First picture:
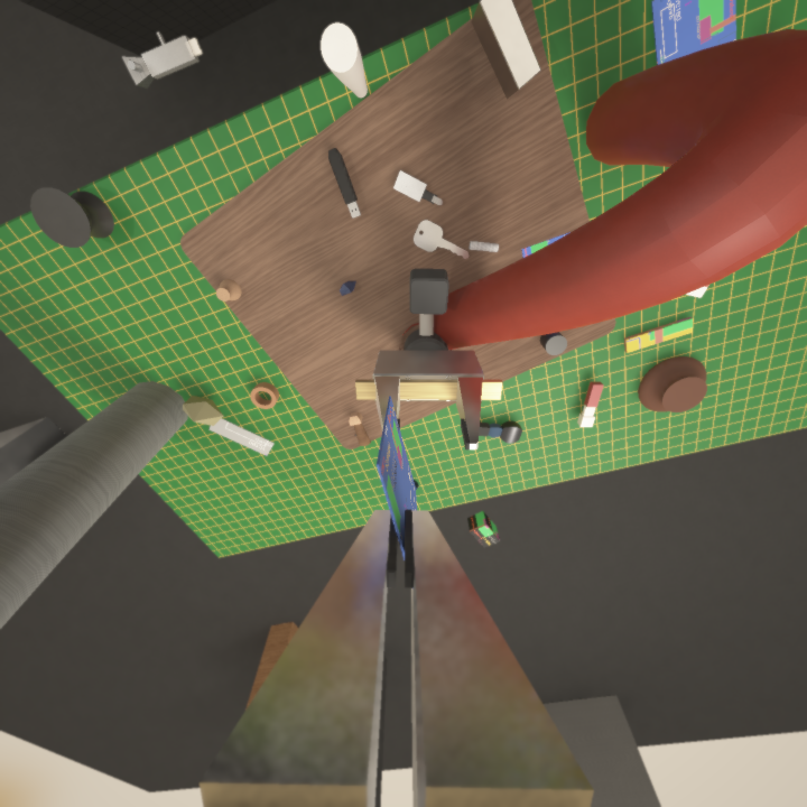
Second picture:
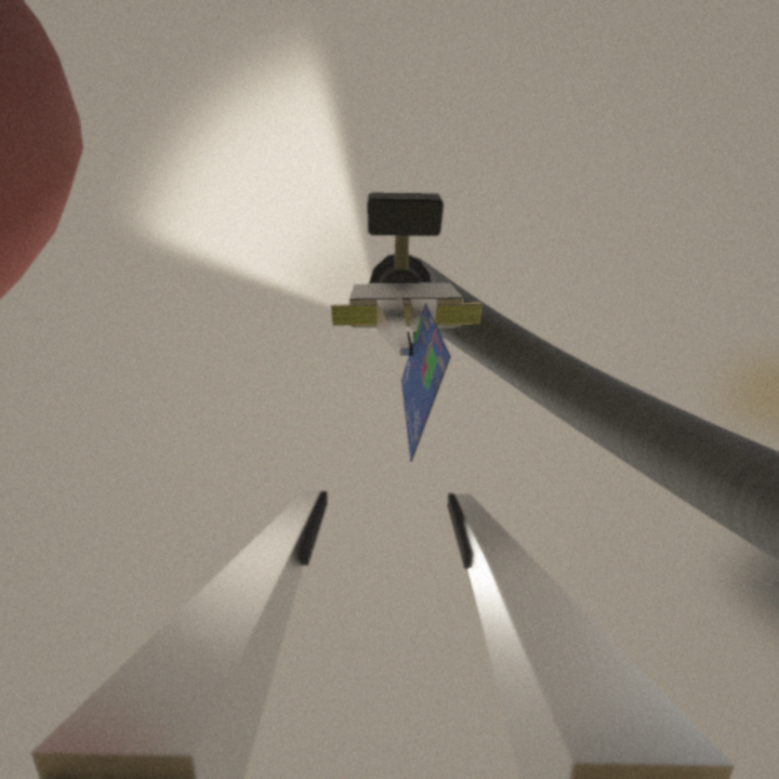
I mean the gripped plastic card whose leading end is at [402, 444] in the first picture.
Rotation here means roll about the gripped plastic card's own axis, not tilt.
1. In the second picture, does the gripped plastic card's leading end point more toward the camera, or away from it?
toward
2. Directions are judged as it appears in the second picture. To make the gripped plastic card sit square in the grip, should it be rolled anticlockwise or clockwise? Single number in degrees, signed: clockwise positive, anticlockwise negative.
-15
